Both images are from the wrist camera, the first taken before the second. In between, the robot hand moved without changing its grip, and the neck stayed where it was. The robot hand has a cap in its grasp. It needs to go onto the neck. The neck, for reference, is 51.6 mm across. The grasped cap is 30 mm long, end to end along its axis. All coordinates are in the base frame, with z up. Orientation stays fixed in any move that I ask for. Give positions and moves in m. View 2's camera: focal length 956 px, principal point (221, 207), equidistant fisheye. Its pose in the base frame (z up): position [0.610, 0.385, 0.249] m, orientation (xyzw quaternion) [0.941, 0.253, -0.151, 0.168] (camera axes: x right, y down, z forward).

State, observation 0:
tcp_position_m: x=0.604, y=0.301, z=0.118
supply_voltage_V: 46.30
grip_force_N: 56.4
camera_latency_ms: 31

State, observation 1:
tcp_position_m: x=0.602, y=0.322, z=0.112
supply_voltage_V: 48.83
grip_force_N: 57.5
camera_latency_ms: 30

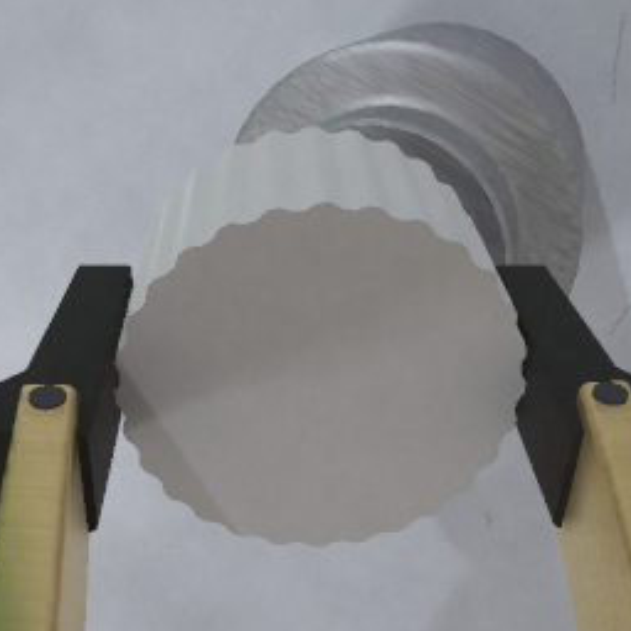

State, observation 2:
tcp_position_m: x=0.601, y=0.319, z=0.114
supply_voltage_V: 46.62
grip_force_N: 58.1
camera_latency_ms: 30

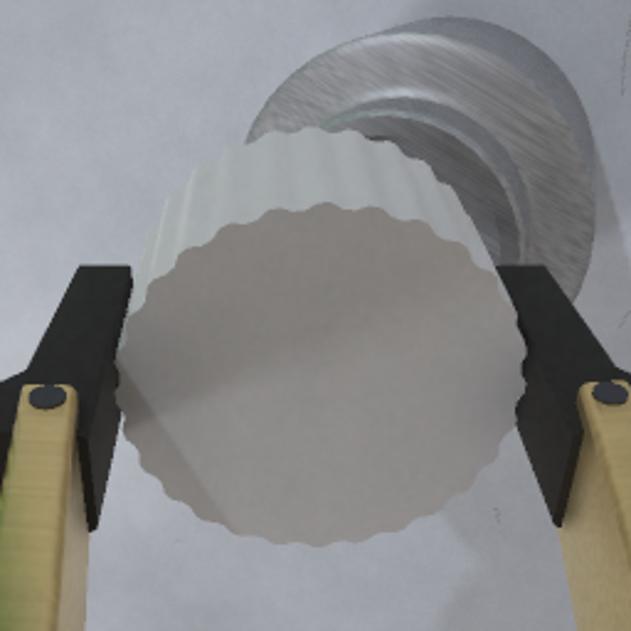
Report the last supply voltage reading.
46.62 V
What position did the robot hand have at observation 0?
x=0.604, y=0.301, z=0.118
